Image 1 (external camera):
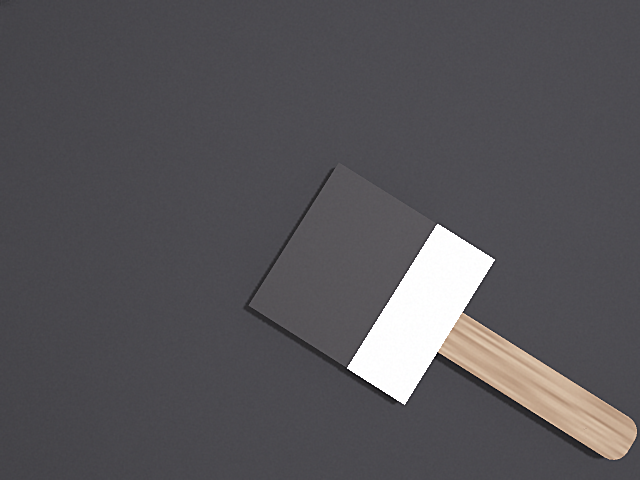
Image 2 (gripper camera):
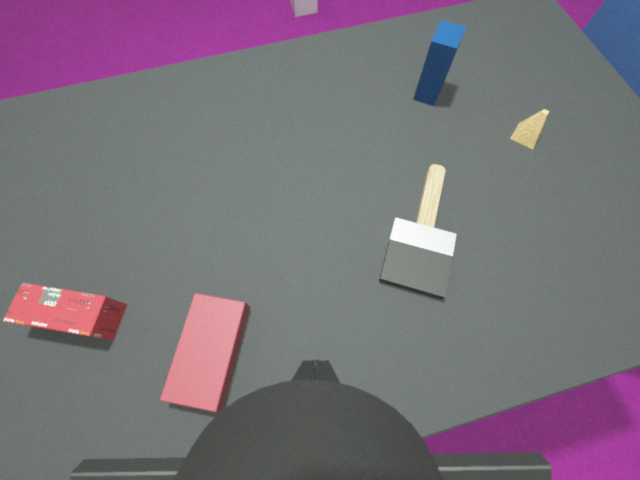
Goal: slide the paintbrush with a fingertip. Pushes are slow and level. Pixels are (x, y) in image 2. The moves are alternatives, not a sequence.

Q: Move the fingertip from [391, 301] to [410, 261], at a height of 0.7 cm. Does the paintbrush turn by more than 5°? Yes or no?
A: No

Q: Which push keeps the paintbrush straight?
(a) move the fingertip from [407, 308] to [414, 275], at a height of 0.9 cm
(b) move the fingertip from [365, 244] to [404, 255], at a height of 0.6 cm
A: (a)

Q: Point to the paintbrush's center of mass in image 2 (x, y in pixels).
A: [421, 237]
